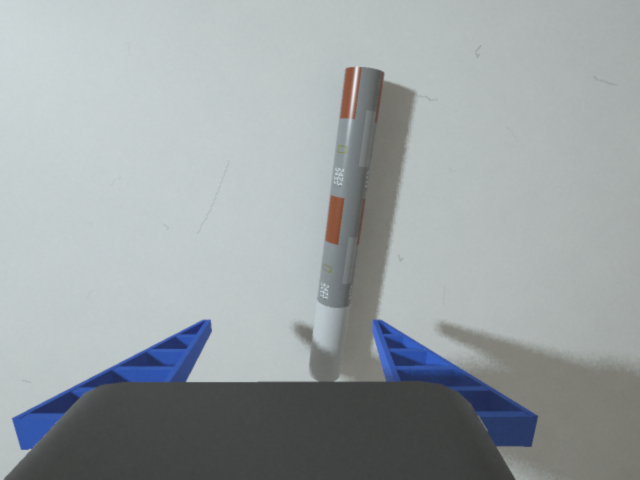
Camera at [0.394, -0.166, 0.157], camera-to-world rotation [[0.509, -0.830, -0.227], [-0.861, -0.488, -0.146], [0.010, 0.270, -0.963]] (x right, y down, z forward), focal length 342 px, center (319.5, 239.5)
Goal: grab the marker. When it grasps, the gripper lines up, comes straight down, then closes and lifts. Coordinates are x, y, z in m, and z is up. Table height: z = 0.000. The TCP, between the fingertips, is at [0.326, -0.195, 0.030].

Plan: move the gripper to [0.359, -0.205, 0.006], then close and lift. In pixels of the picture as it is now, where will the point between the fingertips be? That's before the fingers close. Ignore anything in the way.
[349, 255]

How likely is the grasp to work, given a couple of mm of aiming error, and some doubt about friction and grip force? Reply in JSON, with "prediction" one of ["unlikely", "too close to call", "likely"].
{"prediction": "likely"}
